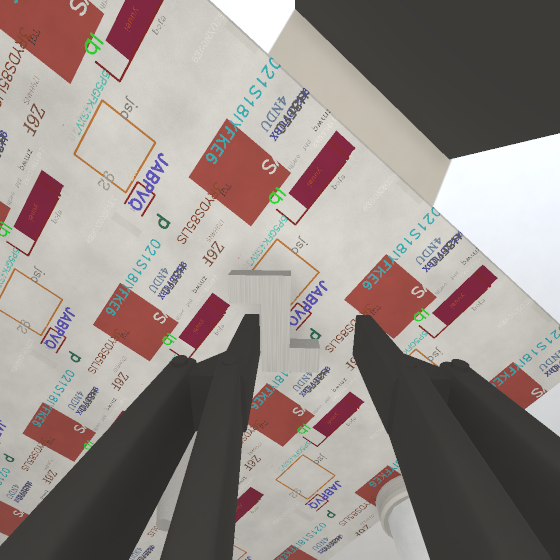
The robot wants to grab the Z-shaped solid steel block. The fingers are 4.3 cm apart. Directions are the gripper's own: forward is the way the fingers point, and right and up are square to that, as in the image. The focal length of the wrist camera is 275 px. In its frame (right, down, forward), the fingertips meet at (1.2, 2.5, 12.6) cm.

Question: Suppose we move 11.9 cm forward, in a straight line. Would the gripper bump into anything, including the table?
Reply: Yes.
